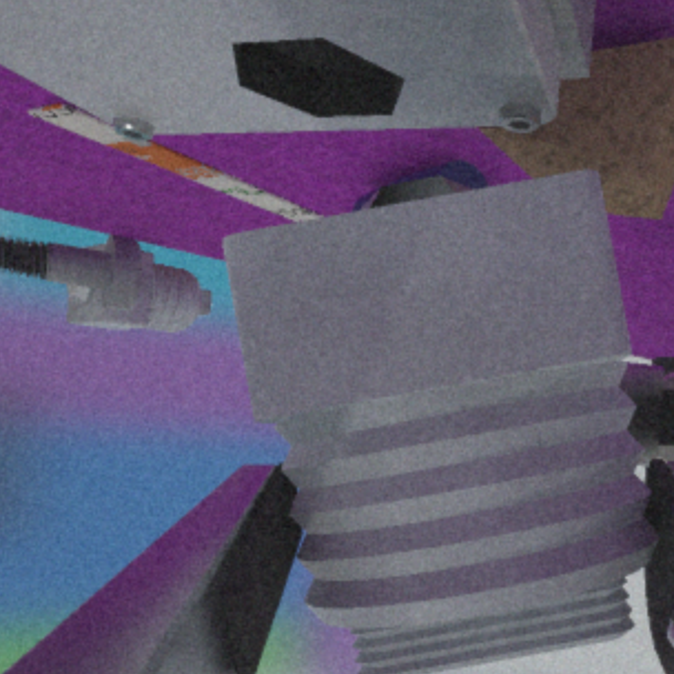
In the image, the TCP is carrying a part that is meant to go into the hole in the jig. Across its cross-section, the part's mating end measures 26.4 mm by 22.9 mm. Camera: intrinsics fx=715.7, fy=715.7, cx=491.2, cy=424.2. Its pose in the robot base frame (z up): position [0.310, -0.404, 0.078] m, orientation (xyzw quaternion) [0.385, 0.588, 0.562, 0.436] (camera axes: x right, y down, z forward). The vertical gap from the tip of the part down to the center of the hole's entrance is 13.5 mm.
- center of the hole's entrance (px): (319, 82)

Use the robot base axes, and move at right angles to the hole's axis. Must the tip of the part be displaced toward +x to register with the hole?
no

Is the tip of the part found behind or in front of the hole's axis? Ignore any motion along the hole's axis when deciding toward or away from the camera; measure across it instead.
behind

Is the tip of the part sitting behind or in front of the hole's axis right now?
behind
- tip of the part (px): (416, 198)

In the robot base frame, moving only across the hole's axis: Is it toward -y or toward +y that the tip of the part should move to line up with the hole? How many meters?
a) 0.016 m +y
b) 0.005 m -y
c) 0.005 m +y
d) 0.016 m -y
d

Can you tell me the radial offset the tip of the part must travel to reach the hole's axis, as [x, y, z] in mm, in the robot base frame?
[-2.7, -16.3, 0.0]
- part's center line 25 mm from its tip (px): (444, 352)

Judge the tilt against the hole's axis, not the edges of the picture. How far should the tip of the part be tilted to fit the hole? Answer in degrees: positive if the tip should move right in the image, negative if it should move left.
+14.3°

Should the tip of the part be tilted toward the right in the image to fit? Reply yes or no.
yes
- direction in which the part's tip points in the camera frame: [-0.18, -0.98, 0.01]

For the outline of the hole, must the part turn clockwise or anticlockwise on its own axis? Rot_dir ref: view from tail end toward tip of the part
anticlockwise
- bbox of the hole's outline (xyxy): [232, 38, 403, 117]

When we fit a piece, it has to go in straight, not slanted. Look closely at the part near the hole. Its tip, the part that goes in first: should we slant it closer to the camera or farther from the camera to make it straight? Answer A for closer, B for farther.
A

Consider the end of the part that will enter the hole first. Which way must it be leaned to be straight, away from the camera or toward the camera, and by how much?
Toward the camera, 4.4°

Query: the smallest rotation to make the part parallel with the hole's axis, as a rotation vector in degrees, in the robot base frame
[14, 6, 0]
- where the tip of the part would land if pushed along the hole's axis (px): (422, 112)
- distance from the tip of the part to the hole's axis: 0.017 m
